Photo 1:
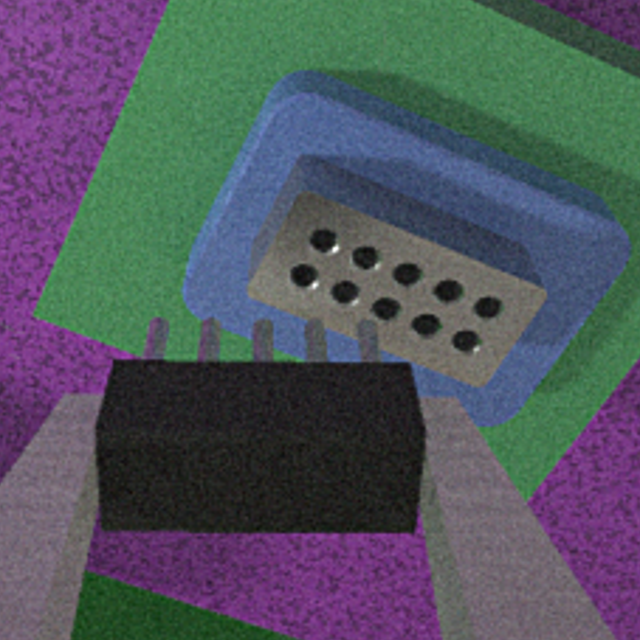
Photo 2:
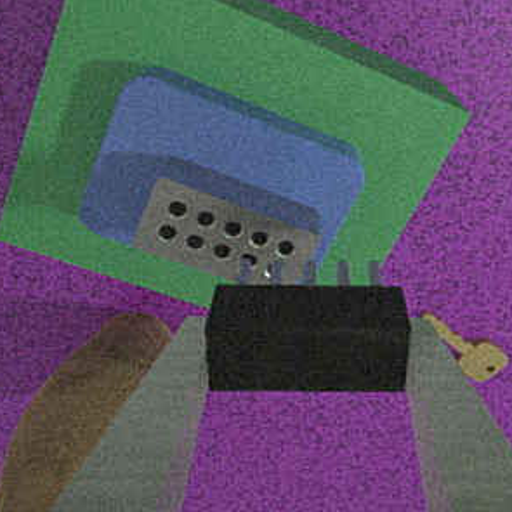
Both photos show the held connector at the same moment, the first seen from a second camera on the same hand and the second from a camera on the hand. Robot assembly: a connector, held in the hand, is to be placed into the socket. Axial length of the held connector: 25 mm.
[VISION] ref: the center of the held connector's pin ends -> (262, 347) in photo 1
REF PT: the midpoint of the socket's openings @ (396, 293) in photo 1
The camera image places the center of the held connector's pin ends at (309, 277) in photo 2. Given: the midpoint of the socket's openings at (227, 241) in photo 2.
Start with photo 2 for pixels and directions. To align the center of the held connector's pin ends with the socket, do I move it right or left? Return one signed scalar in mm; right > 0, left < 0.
-22.6
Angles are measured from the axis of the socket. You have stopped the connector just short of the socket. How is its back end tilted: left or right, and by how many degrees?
Left, 2°
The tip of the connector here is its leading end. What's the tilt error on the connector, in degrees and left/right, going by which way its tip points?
2° right
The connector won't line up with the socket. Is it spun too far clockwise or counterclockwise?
It's spun 24° too far counterclockwise.
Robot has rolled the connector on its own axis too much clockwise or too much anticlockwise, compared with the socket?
anticlockwise
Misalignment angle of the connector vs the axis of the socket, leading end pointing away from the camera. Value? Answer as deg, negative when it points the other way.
0
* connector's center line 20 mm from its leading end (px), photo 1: (260, 454)
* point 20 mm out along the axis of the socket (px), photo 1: (412, 379)
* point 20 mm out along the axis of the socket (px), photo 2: (215, 292)
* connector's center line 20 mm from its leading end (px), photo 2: (308, 342)
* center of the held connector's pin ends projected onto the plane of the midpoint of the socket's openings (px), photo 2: (308, 242)
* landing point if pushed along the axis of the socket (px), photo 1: (266, 287)
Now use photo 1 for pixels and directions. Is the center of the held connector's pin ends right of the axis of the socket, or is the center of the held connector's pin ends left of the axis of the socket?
left
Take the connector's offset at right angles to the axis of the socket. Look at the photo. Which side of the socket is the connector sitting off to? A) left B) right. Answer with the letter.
A
